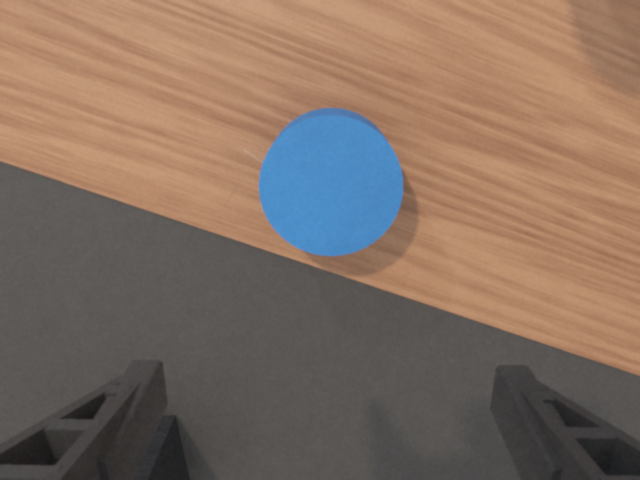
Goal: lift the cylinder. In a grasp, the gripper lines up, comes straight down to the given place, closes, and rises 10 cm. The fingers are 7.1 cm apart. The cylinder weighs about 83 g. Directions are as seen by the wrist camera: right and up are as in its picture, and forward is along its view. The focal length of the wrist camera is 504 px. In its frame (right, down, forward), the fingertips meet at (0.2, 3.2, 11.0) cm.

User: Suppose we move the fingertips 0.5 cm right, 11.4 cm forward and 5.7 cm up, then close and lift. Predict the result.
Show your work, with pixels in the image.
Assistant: Open fingertips: (255, 181) and (415, 182)
Their height above the table: 2.4 cm
Way in: clear.
The fingers overlap it by 0.6 cm from their tips.
Width at the pads: 6.2 cm
Once gripped, the pads press on it head-on.
Weight: about 83 g
Center of mass: (330, 181), 0.2 cm horizontally from the middle of where it's gripped
The pads can hold that.
Answer: It's held firmly, and lifts cleanly.
